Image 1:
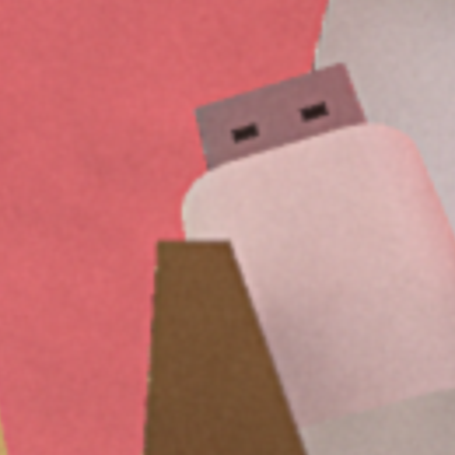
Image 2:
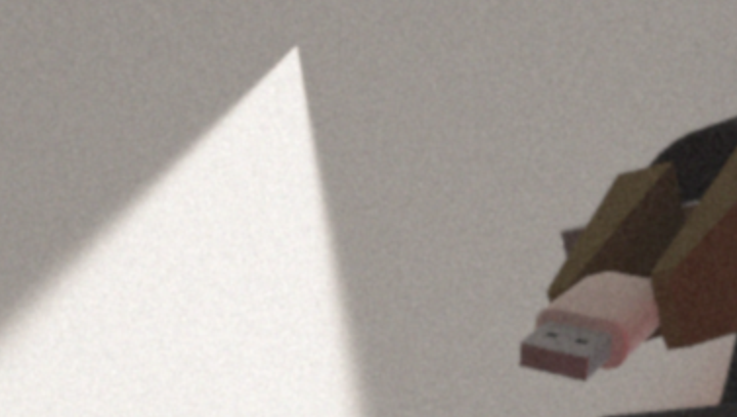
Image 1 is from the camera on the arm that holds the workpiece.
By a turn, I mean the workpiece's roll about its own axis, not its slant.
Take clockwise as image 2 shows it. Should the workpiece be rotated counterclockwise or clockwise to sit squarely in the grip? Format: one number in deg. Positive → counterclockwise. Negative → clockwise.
20
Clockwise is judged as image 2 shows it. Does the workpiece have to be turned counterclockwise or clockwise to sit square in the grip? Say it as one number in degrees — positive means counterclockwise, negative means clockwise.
20
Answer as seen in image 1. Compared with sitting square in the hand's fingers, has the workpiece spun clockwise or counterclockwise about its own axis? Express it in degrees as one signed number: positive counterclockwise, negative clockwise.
20
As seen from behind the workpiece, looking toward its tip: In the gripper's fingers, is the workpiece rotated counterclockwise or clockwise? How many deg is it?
20 degrees counterclockwise
